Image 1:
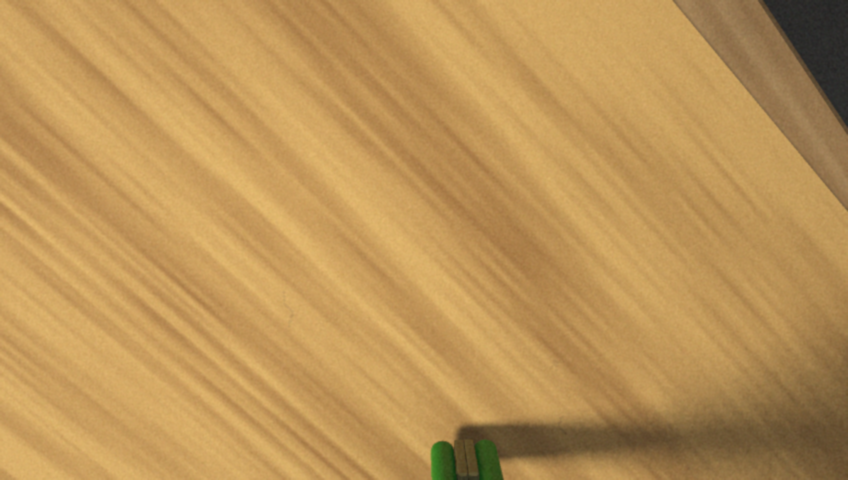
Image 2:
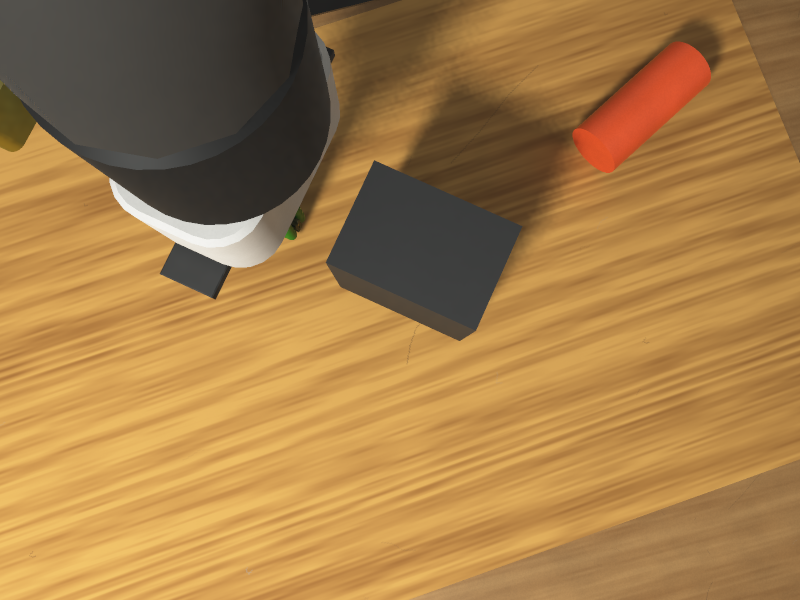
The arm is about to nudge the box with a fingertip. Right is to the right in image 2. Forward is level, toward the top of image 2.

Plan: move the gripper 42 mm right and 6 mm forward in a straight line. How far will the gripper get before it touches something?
About 35 mm
